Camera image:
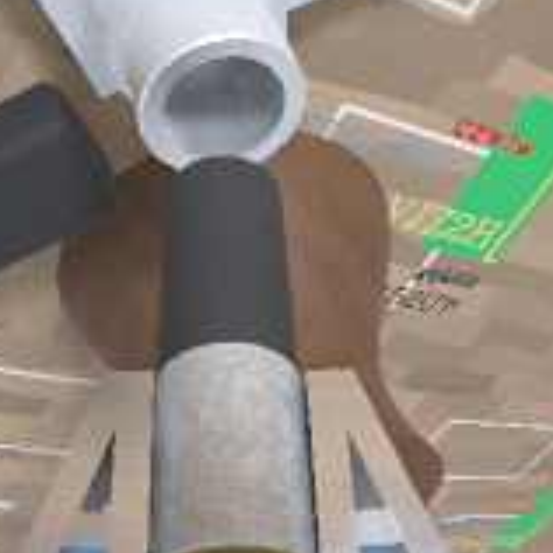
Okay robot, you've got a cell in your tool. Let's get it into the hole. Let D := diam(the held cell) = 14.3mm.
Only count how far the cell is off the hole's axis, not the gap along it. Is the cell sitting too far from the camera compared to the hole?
Yes
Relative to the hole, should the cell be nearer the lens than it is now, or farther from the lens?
Nearer
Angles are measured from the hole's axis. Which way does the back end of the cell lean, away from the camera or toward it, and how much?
Toward the camera, 5 degrees.
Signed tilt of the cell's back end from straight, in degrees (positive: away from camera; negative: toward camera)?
-5°
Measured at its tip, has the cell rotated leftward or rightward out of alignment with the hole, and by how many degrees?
Rightward, 11°
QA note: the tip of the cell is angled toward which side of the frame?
Right
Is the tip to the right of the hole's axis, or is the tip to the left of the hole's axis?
Left
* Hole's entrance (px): [224, 109]
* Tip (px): [222, 199]
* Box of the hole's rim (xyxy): [162, 56, 285, 159]
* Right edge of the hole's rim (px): [284, 88]
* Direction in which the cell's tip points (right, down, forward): [0.00, -0.64, 0.77]
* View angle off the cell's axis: 40 degrees
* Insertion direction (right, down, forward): [-0.21, -0.65, 0.73]
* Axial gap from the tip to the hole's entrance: 11.3 mm
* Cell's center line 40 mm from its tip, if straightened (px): [320, 483]
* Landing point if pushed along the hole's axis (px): [203, 142]
